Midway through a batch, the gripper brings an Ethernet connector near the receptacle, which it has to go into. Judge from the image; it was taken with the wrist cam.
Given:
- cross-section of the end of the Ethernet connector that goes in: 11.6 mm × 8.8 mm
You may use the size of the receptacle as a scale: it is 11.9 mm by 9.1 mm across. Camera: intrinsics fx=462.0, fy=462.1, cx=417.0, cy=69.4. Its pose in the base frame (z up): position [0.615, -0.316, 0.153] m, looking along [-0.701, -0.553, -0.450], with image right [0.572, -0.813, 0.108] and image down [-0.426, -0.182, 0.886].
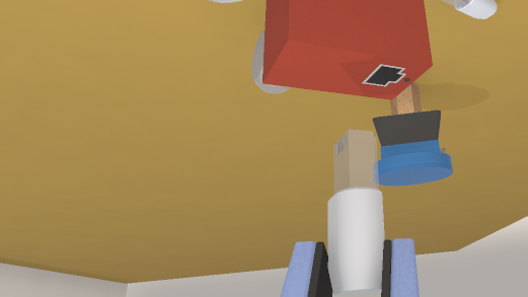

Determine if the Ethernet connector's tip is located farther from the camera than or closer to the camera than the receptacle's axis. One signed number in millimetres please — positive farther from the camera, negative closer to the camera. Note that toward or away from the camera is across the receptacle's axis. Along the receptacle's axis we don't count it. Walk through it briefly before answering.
Tip at [352, 137], receptacle at [383, 75]
Gap along the axis ≈ 24.4 mm
Pushed straight in, it lands at [349, 55]
Its miss has a component of 22.3 px closer to the camera
Scale that way ≈ 1.57 px/mm
Offset = 22.3 / 1.57 = 14.2 mm
Final answer: -14.2
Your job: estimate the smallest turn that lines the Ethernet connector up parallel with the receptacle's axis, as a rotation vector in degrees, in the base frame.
[2, -2, 0]
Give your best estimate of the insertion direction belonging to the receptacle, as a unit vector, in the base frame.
[0.00, 0.00, -1.00]
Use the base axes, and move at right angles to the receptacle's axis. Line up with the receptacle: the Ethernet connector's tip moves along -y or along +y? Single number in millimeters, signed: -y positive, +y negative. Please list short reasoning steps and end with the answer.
Move right ≈ 9.7 mm, along [0.52, -0.85, 0.00]
Move farther from the camera ≈ 14.3 mm, along [-0.85, -0.52, 0.00]
y: 9.7 × -0.85 + 14.3 × -0.52 = -15.7 mm
Final answer: 15.7
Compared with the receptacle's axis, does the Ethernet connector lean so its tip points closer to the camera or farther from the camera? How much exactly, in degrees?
3° farther
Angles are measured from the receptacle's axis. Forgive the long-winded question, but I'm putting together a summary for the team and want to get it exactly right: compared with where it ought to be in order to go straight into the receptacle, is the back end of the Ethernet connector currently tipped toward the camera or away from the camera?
Toward
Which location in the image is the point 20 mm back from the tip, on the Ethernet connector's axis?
[355, 216]
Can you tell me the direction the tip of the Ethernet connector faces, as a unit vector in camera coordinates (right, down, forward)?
[-0.10, -0.87, 0.49]
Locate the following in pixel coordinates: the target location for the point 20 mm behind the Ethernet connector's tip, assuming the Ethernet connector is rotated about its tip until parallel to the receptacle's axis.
[356, 217]
